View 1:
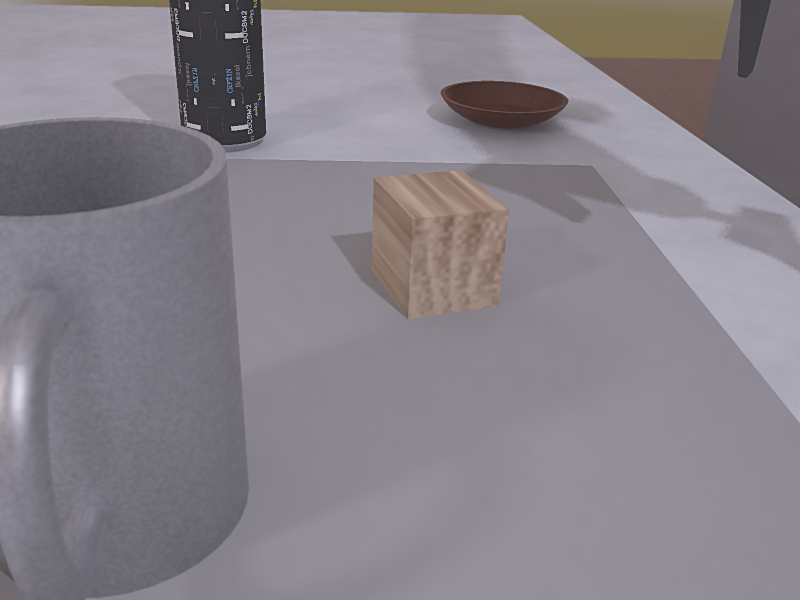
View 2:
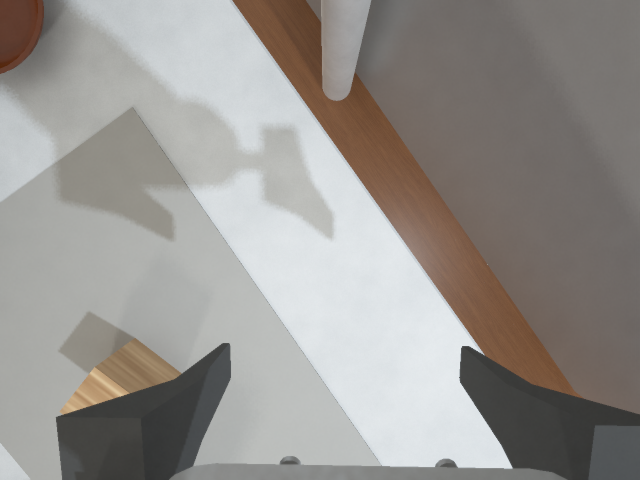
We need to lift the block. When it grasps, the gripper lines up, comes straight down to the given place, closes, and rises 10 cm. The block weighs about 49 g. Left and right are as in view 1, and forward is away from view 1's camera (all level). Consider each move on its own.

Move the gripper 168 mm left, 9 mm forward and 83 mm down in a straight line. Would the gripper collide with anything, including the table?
Yes

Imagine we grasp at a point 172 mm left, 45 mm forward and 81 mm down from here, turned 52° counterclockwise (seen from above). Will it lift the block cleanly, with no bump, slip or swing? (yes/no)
yes

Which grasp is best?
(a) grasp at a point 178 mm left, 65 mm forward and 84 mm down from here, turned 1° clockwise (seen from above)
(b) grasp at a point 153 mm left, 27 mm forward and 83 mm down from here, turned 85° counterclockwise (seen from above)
(b)

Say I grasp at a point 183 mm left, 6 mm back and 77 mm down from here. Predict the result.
It slips out as the fingers close.

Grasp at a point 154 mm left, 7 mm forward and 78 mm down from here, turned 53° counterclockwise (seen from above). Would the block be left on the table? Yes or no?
No

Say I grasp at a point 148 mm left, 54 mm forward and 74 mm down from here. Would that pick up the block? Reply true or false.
false
